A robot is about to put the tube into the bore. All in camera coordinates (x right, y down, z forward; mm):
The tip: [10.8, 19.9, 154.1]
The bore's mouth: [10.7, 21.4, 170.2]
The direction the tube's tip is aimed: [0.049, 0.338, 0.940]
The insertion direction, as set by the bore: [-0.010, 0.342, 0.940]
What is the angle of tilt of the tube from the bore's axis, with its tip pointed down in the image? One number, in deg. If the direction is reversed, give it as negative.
-0.2
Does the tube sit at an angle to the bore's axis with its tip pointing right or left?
Right
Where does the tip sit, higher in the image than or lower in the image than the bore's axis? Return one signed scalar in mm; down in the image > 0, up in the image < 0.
4
